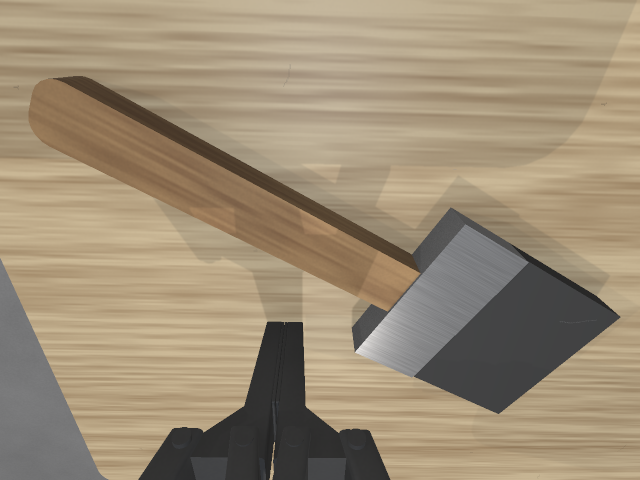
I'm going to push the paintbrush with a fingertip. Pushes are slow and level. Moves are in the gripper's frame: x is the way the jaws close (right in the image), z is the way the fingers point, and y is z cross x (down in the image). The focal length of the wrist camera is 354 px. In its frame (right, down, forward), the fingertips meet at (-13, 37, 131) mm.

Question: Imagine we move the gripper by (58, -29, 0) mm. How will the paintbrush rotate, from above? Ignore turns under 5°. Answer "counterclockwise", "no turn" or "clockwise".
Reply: no turn
